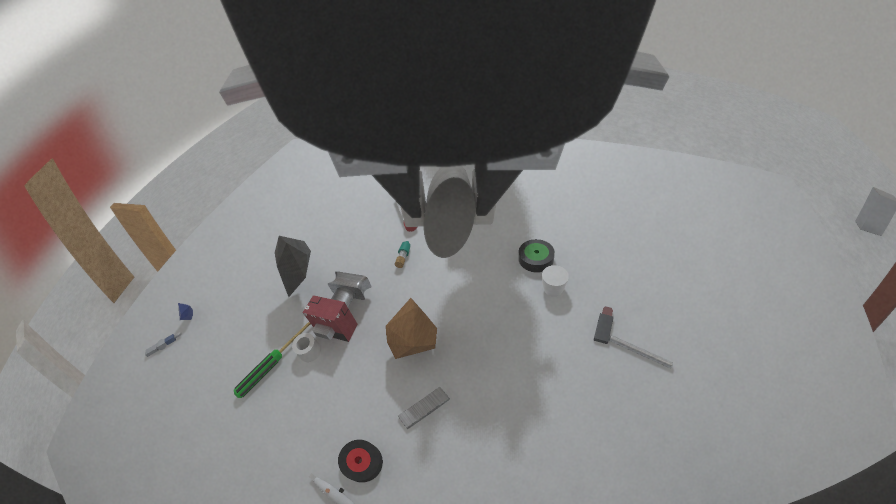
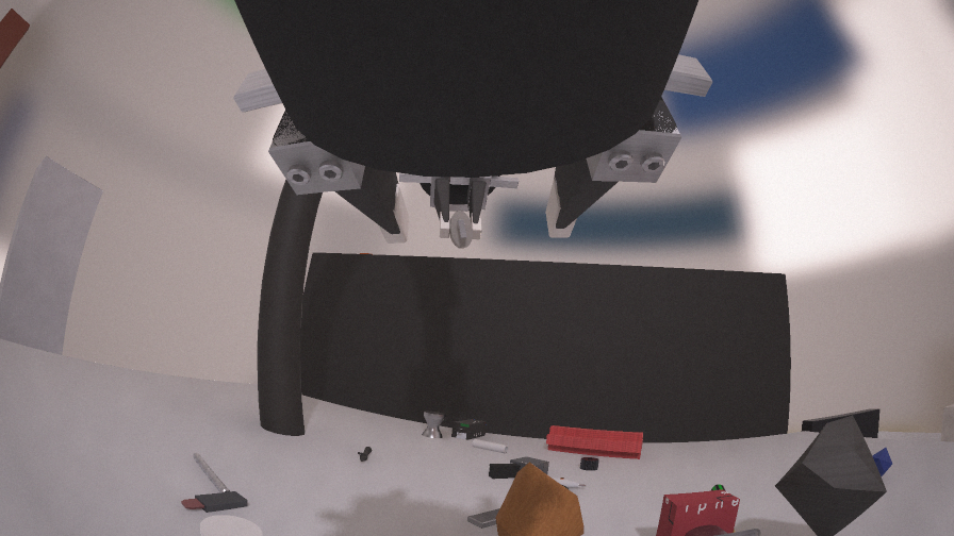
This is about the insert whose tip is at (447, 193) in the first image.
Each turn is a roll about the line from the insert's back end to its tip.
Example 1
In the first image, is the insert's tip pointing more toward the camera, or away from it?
Away
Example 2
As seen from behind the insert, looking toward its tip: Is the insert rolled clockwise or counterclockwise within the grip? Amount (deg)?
12° clockwise
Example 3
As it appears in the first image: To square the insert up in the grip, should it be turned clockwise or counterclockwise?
Counterclockwise
